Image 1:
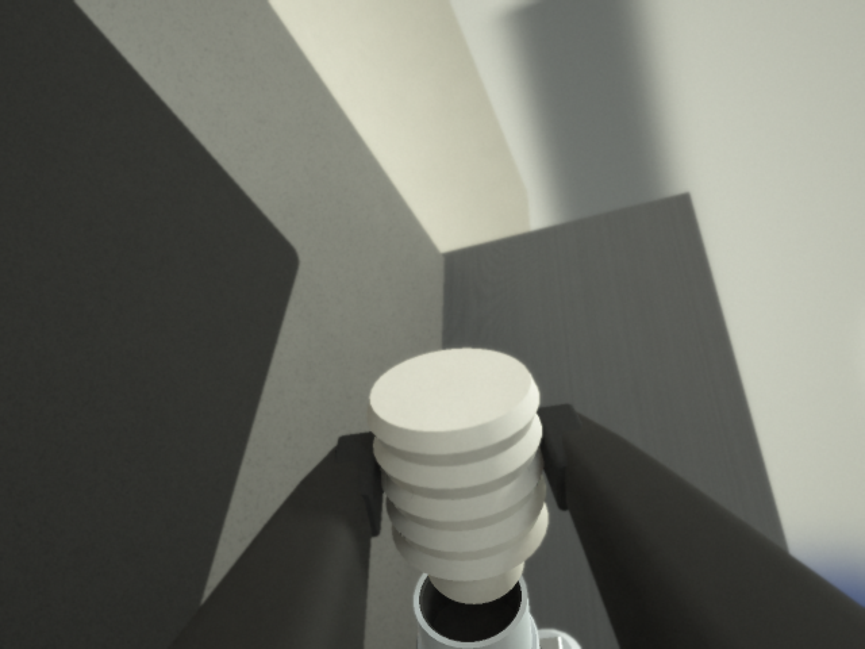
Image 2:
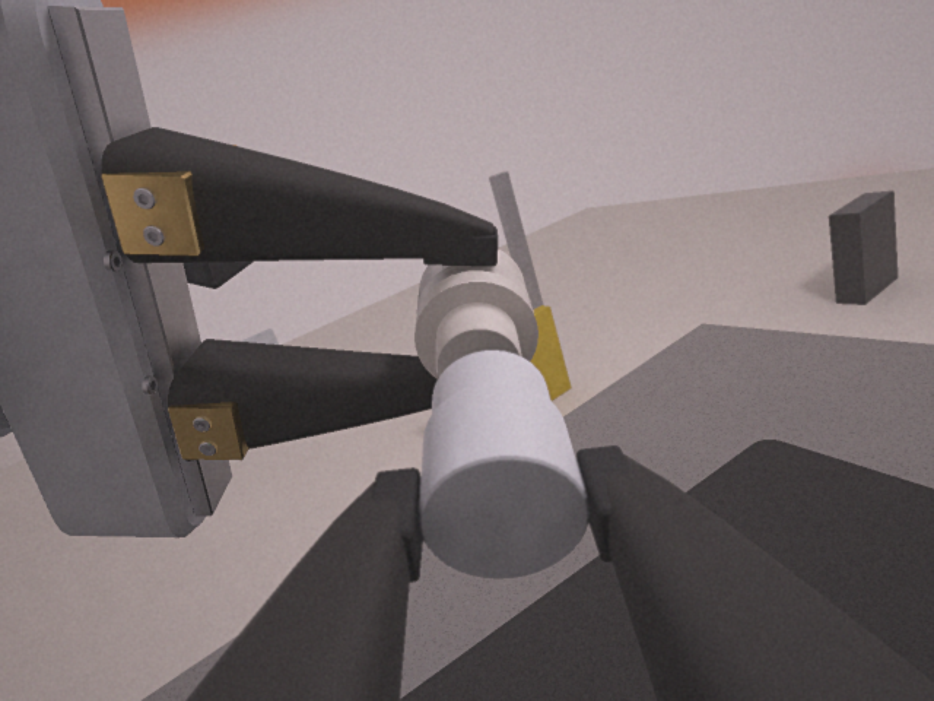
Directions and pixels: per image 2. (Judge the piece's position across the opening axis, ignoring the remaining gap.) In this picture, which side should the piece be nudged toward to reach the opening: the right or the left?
It should be nudged toward the right.
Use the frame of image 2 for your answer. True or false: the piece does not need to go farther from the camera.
False
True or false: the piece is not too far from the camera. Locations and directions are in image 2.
True
